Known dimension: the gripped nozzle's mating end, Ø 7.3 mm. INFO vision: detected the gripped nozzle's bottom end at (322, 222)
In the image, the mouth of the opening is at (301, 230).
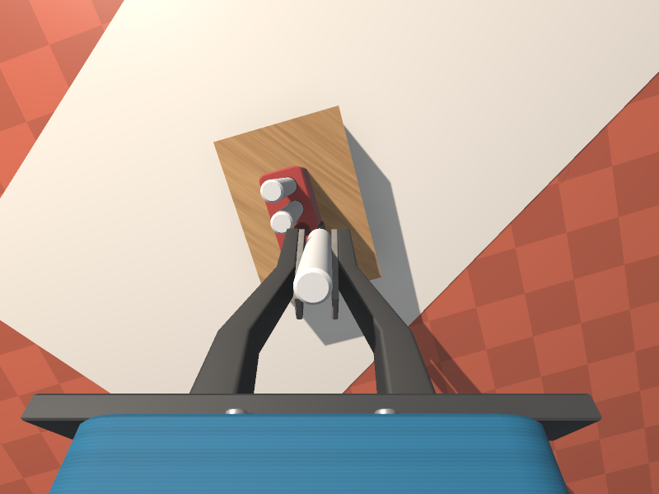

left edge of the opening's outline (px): (293, 230)
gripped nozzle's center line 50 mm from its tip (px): (319, 239)
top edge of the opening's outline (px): (301, 222)
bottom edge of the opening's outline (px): (302, 239)
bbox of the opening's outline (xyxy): [293, 222, 310, 239]
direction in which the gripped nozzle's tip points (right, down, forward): [0.00, -0.22, 0.97]
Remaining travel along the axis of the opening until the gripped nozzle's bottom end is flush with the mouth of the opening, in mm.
Can't tell exactly when looking along the axis: probably 0 to 22 mm. A side view would help.
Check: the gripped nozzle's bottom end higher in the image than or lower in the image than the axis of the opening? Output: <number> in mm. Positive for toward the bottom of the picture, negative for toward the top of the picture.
-7.5
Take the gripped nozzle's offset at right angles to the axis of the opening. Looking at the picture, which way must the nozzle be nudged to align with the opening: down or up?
Down
